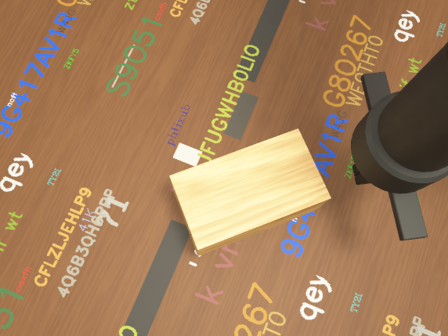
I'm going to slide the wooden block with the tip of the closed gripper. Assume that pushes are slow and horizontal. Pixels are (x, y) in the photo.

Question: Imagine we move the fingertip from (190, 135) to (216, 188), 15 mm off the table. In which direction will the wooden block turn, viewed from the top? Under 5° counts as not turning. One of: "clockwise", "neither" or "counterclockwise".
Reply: counterclockwise
